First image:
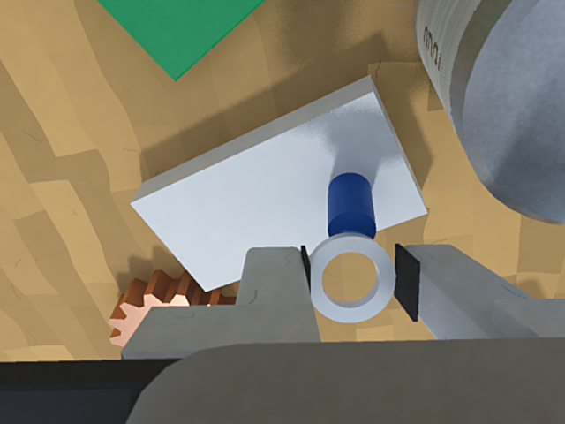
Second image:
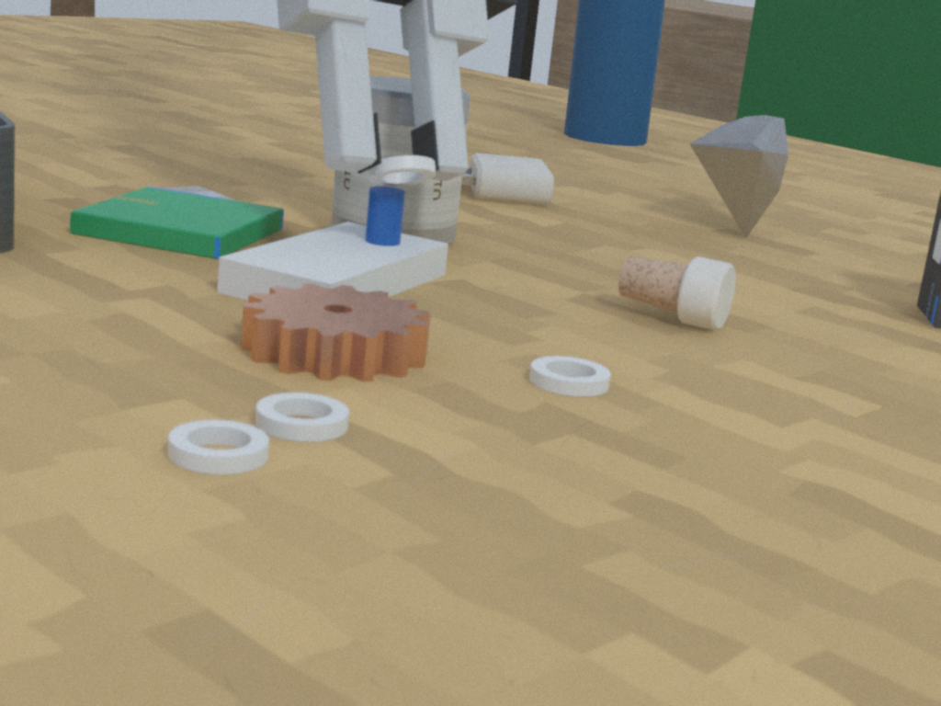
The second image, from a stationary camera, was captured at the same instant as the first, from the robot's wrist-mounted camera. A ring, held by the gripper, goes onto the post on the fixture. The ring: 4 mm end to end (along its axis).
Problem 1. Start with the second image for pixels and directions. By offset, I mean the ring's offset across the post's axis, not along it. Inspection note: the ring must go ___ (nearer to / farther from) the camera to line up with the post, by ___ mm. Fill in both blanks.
Farther from, 8.2 mm

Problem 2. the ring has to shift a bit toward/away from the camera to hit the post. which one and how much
away, 8.2 mm

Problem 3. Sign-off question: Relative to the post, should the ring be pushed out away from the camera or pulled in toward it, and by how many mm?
Out away from the camera, 8.2 mm

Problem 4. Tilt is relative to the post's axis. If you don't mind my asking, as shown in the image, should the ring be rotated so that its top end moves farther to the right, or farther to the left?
Its top end should move 10° farther to the right.

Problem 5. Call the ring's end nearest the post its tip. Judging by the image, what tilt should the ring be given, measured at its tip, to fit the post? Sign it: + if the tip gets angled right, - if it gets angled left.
-10°

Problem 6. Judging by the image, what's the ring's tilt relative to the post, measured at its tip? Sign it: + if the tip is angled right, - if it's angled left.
10°

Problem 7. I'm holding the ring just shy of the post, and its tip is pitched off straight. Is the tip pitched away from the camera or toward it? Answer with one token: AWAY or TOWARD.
TOWARD

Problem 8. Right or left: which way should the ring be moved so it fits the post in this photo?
left

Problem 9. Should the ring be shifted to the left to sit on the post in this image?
Yes

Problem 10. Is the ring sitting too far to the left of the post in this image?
No
